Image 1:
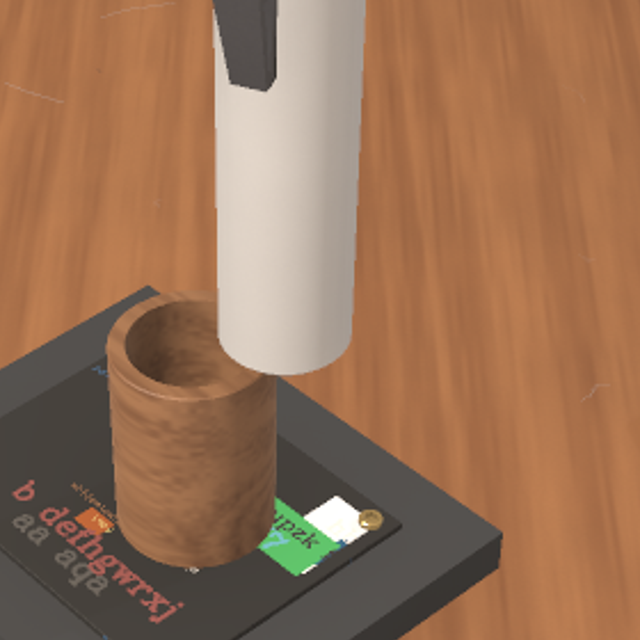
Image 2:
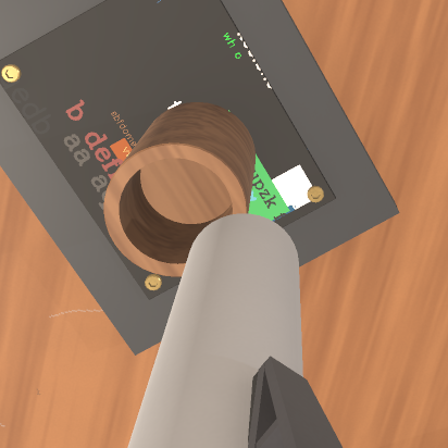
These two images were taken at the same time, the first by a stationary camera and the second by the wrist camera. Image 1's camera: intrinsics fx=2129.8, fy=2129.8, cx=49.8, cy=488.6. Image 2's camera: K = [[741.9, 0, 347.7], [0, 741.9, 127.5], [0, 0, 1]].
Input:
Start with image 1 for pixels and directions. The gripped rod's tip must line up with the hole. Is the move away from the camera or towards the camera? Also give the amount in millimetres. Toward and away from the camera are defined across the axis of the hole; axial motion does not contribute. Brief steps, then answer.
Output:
Image 1: tip at [284, 338], hole at [191, 342]
Image 2: tip at [244, 262], hole at [176, 211]
Let g be the gap along the axis, d the offset away from image 1's camera, and s the offset to the right in image 1
s ≈ 21.1 mm
In image 1 it looks 0.4 mm out along the axis: 0.76 g + 0.65 d - 0.02 s = 0.4
In image 2 it looks 6.2 mm out along the axis: 0.37 g - 0.91 d - 0.16 s = 6.2
Solving: g = 7.5 mm, d = -7.5 mm
So: away, 7.5 mm
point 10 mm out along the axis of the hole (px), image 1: [190, 309]
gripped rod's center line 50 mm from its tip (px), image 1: [287, 154]
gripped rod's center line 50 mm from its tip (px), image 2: [230, 361]
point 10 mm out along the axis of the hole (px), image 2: [170, 225]
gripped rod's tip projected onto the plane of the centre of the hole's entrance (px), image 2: [245, 251]
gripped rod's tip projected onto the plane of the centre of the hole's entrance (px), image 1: [284, 363]
